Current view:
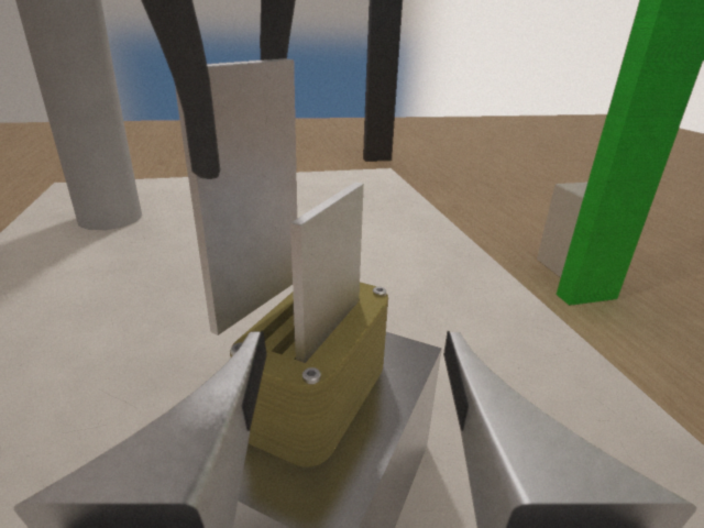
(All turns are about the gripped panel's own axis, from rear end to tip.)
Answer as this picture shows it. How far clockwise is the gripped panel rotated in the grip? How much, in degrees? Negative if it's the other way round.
+15
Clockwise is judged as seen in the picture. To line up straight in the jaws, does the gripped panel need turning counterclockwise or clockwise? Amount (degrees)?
counterclockwise, 15 degrees
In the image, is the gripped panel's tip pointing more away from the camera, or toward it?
away
